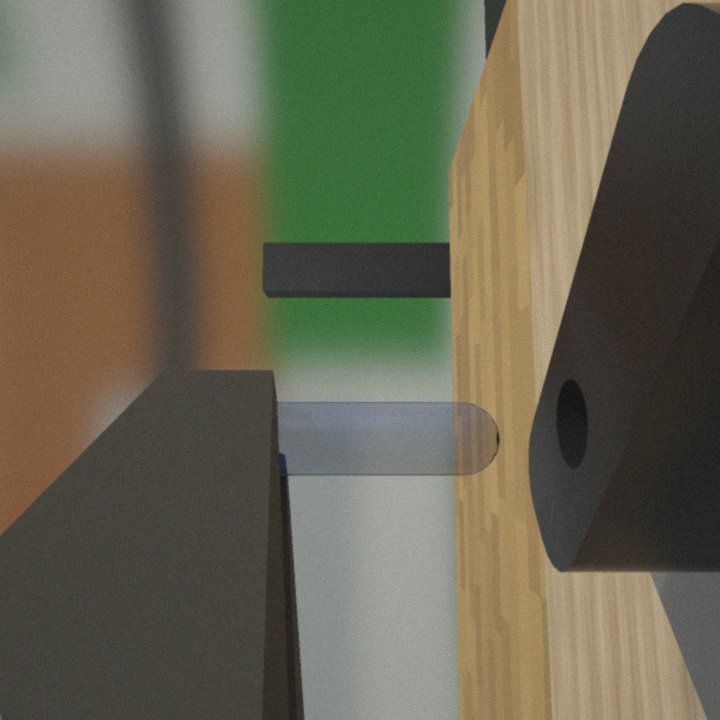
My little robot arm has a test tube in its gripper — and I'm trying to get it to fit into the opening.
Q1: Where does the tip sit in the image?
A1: (498, 438)

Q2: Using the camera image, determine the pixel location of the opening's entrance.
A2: (571, 423)

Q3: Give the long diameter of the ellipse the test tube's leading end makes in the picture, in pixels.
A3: 15 px

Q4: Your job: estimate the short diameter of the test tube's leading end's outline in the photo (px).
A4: 3 px

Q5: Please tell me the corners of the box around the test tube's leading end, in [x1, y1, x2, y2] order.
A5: [496, 431, 499, 445]

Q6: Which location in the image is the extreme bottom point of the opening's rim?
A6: (572, 468)

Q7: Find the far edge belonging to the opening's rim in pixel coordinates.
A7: (556, 423)

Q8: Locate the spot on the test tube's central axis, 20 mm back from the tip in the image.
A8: (381, 438)

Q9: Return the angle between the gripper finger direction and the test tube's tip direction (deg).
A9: 90.0 deg

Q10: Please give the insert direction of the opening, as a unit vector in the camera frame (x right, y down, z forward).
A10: [1.00, 0.00, 0.00]

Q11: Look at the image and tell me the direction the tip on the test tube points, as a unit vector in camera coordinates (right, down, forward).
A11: [1.00, 0.00, 0.00]

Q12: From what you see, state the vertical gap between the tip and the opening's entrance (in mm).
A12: 11.5 mm

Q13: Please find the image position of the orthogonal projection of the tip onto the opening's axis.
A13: (501, 423)

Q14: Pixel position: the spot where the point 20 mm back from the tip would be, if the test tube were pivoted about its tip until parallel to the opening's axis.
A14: (381, 438)

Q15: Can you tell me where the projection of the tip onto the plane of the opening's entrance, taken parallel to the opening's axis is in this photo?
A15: (565, 438)

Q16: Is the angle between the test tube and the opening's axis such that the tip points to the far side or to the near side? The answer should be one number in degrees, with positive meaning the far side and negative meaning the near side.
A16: 0.0

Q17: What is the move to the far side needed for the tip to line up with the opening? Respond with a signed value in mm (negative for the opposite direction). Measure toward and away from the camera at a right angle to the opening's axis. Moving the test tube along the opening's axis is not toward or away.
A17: -3.1

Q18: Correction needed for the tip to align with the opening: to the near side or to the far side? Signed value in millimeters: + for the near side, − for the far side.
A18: 3.1
